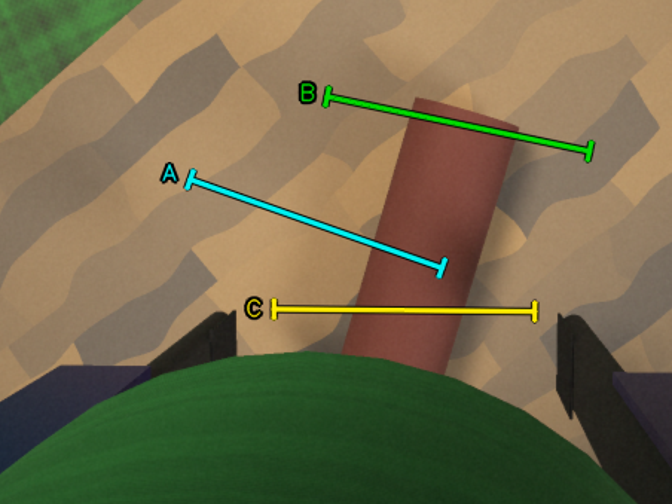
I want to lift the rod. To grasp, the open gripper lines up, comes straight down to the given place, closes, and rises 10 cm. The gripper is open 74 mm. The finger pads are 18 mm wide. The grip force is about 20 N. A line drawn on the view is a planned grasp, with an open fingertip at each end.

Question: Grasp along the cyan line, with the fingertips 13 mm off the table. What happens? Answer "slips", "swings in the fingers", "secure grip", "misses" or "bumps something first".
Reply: bumps something first
